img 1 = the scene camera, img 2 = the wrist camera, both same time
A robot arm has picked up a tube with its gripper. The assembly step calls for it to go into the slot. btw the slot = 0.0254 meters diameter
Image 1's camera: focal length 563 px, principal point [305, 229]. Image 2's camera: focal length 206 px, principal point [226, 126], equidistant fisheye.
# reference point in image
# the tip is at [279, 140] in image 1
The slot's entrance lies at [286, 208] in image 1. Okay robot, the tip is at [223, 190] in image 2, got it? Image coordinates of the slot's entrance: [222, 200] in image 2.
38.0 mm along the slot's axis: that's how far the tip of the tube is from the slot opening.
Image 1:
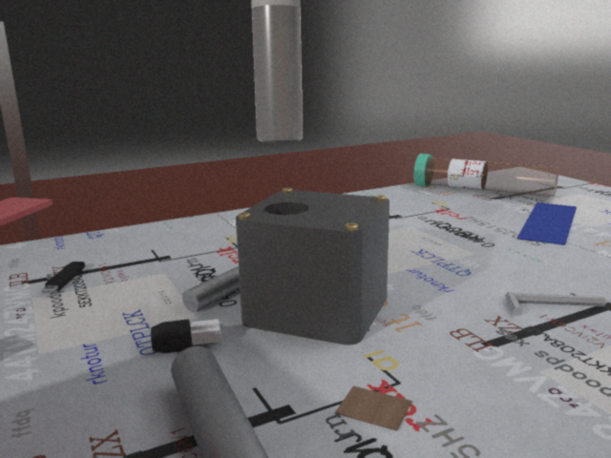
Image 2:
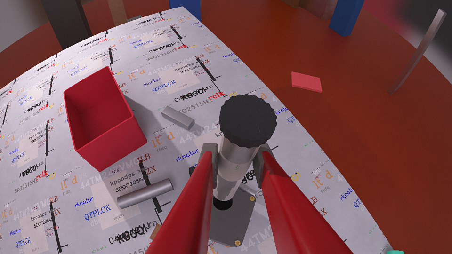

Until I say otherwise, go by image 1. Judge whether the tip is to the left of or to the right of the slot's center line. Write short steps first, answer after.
Tip at [279, 140], slot at [286, 208]
Gap along the axis ≈ 38.0 mm
Pushed straight in, it lands at [282, 208]
Its miss has a component of 4.3 px left
Scale that way ≈ 1.8 px/mm
Offset = 4.3 / 1.8 = 2.4 mm
=> left
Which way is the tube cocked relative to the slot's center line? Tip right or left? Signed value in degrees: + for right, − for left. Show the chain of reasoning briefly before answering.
Tip at [279, 140]
50 mm back along its center line: [277, 42]
If it were straight, that would be at [276, 41]
The difference has a component of 0.3 px right
At about 1.96 px/mm, that's 0.3 / 1.96 = 0.2 mm
Its top leans asin(0.2 / 50) = 0° that way
=> 0
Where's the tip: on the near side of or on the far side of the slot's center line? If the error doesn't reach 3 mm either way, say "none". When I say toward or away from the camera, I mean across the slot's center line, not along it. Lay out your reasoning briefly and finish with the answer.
Image 1: tip at [279, 140], slot at [286, 208]
Image 2: tip at [223, 190], slot at [222, 200]
Let g be the gap along the axis, d the offset away from image 1's camera, and s the offset to the right in image 1
s ≈ -2.4 mm
In image 1 it looks 36.6 mm out along the axis: 0.96 g + 0.28 d = 36.6
In image 2 it looks -0.2 mm across the axis (right is positive): 0.98 d + 0.18 s = -0.2
Solving: g = 38.1 mm, d = 0.2 mm
=> none
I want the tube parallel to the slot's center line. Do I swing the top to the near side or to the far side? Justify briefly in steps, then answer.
If it were straight, the tube would be seen about 81° from end-on
It's seen about 85° from end-on
Its top leans 85 - 81 = 4° to the far side, so its tip points to the near side
=> near side
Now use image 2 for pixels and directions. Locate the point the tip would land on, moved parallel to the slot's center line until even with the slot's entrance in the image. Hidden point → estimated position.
[222, 198]
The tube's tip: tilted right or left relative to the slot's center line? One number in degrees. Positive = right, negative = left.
-4
